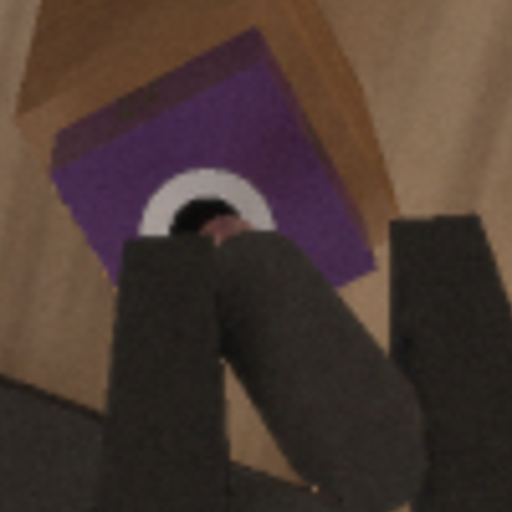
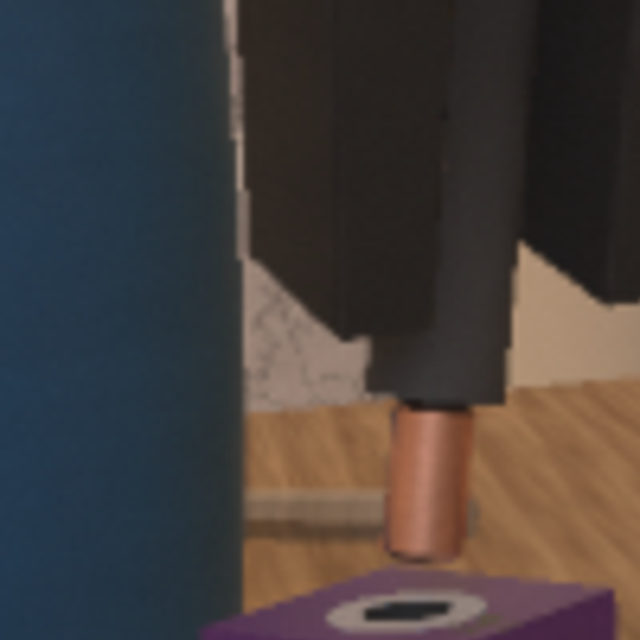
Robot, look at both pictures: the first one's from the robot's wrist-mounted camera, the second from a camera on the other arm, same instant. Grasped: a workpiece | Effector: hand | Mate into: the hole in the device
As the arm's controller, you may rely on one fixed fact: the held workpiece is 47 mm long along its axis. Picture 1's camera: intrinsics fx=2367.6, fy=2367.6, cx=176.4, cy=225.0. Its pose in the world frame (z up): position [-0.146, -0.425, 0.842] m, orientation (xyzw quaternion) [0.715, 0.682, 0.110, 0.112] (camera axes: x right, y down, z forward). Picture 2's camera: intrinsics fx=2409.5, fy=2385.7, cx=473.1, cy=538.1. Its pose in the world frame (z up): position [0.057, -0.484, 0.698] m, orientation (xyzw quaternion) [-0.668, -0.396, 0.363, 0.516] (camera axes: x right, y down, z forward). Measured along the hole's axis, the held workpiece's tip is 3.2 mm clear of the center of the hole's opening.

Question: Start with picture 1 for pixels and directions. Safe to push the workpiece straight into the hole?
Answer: No. Swing the workpiece's tail end 10 degrees left, pivoting on its tip. Move the workpiece 1.3 mm left. Then push it straight in.
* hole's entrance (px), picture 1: [207, 232]
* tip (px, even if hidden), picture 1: [224, 246]
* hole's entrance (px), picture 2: [406, 611]
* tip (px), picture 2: [422, 561]
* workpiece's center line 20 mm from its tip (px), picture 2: [445, 261]
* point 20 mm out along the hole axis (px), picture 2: [381, 314]
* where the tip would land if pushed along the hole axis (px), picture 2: [426, 608]
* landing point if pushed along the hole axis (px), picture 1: [224, 233]
